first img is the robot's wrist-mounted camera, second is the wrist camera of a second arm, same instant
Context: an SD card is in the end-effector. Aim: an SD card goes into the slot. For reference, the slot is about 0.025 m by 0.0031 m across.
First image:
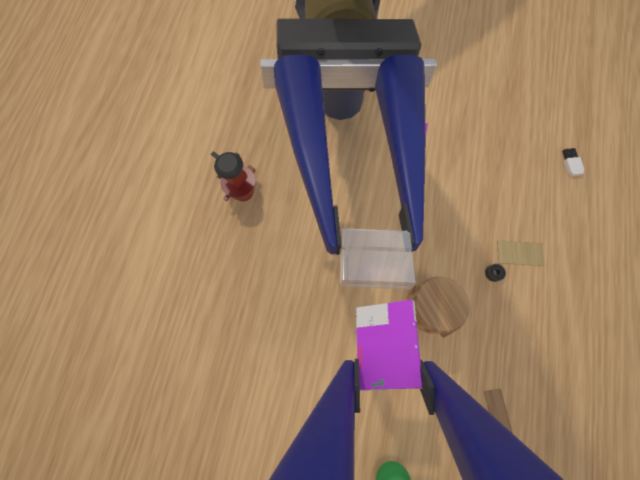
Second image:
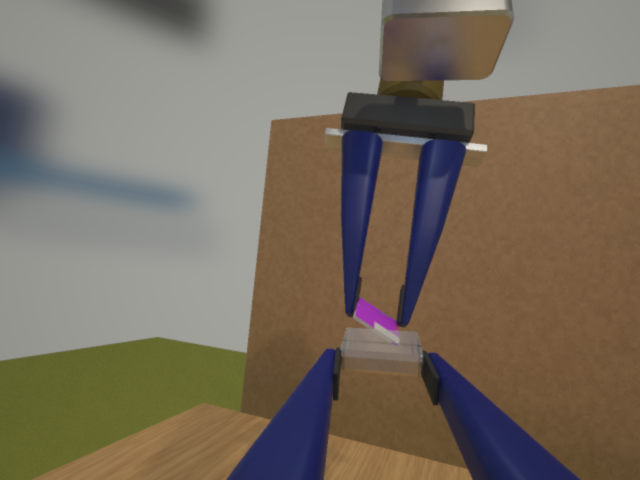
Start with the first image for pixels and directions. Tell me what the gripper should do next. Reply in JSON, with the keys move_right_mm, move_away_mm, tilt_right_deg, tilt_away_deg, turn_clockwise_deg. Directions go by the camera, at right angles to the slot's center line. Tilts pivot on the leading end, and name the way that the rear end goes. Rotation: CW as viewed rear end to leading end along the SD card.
{"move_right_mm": -2.4, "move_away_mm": -0.5, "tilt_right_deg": 0, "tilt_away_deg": 0, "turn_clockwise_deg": 32}

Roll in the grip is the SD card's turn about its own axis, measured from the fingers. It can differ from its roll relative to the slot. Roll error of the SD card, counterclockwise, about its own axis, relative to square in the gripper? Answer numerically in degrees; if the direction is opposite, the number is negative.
24
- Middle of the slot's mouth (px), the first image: (377, 284)
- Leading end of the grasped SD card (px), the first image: (384, 304)
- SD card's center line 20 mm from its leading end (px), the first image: (387, 355)
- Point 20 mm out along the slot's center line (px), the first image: (379, 332)
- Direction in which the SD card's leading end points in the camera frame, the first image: [0.03, -0.88, 0.48]
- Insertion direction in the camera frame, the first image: [0.03, -0.88, 0.48]
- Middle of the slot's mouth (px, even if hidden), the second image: (381, 338)
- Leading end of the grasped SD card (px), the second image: (376, 331)
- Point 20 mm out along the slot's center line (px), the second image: (381, 323)
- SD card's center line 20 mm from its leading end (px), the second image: (376, 317)
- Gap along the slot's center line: 8 mm
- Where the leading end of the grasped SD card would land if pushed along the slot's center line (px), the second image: (375, 338)
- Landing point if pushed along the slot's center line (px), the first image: (383, 284)

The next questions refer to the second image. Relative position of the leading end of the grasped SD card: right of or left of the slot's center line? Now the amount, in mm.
Left, 2 mm
